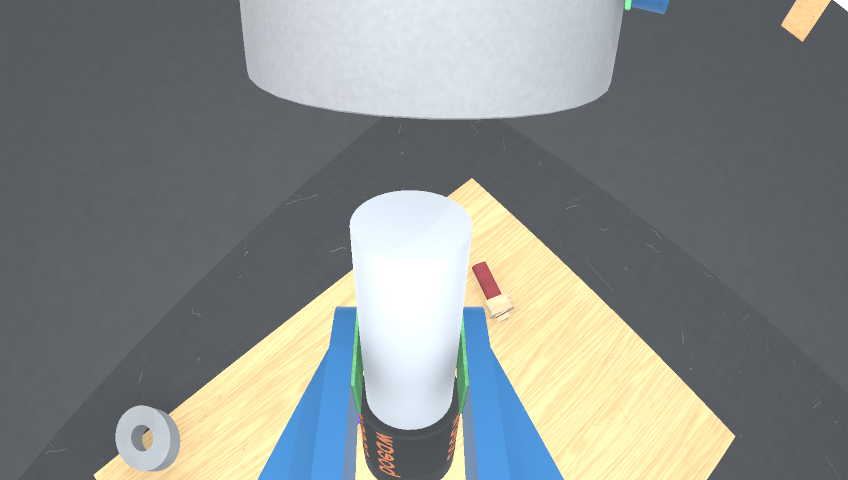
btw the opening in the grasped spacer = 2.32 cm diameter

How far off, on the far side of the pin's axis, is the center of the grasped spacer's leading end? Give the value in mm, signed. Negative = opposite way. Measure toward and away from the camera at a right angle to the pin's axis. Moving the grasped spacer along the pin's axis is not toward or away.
7.0
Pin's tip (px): (411, 222)
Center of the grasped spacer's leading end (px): (429, 52)
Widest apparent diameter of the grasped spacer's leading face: 362 px
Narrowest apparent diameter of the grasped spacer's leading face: 100 px
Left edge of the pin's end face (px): (350, 220)
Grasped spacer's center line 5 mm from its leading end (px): (430, 22)
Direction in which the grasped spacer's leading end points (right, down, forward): [-0.03, 0.80, 0.61]
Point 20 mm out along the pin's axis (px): (412, 115)
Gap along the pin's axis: 28.4 mm
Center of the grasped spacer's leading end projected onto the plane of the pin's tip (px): (424, 201)
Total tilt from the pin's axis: 0°
